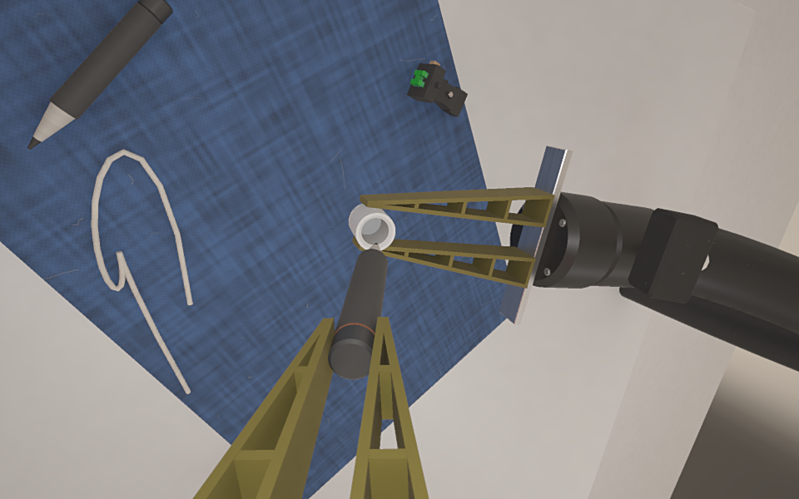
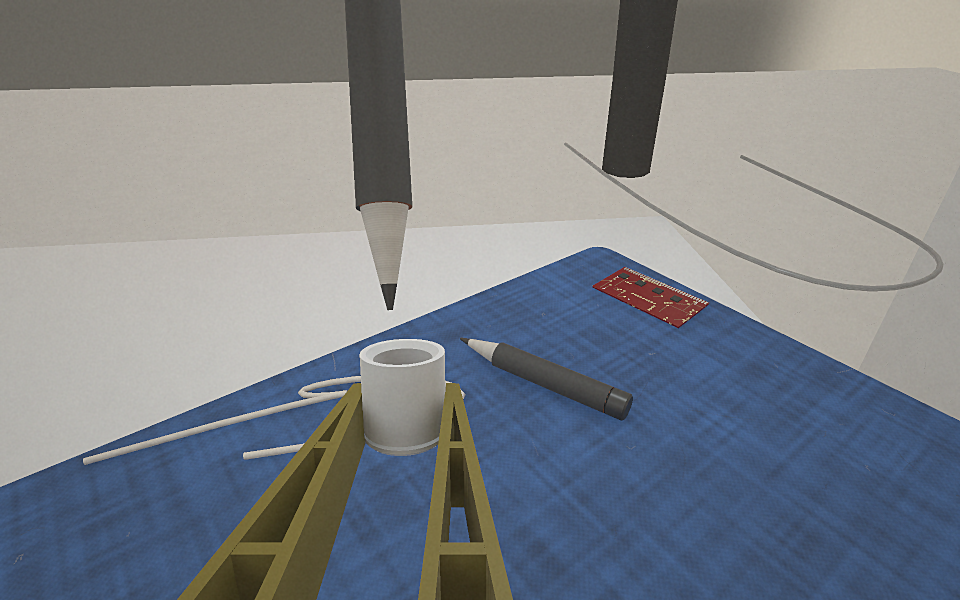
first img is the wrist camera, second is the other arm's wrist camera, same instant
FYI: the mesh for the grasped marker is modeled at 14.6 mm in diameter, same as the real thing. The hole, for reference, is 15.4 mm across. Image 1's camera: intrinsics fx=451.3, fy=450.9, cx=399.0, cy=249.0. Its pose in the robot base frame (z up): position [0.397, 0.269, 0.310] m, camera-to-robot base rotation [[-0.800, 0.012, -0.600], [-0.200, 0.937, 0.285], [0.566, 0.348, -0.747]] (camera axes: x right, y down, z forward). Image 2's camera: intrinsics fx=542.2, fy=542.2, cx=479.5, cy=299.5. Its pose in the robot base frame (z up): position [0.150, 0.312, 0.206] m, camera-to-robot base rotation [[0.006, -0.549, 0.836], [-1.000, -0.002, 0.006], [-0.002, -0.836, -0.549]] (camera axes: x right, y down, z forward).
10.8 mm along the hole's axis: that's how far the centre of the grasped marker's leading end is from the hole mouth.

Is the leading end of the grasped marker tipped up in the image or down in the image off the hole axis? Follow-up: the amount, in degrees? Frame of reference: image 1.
0 degrees

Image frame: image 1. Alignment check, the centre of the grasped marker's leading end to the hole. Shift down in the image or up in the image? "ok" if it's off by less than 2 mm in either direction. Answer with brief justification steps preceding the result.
Leading end at (376, 243), hole at (375, 232)
Gap along the axis ≈ 10.8 mm
Pushed straight in, it lands at (371, 237)
Its miss has a component of 4.7 px down in the image
Scale that way ≈ 1.75 px/mm
Offset = 4.7 / 1.75 = 2.7 mm
Answer: up

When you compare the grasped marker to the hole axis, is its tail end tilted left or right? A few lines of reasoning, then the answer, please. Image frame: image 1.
Leading end at (376, 243)
50 mm back along its center line: (367, 284)
If it were straight, that would be at (402, 282)
The difference has a component of 34.1 px left
At about 2.33 px/mm, that's 34.1 / 2.33 = 14.6 mm
Its tail end leans asin(14.6 / 50) = 17° that way, so its leading end points right
Answer: left

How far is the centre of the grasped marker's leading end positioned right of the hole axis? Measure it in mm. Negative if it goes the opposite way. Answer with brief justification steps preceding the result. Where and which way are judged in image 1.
Leading end at (376, 243), hole at (375, 232)
Gap along the axis ≈ 10.8 mm
Pushed straight in, it lands at (371, 237)
Its miss has a component of 4.2 px left
Scale that way ≈ 1.81 px/mm
Offset = 4.2 / 1.81 = 2.3 mm
Answer: -2.3
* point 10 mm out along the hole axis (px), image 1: (380, 238)
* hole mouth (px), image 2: (402, 351)
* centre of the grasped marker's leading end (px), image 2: (390, 310)
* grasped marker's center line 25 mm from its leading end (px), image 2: (384, 214)
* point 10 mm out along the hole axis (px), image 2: (401, 314)
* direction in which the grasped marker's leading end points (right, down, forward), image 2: [0.06, 1.00, -0.05]
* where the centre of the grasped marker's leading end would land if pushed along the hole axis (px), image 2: (391, 349)

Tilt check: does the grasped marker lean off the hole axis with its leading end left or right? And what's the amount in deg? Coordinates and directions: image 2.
1 degree right

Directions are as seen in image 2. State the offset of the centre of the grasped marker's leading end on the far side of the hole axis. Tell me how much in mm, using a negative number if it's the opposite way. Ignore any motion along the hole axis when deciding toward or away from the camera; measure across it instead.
2.2
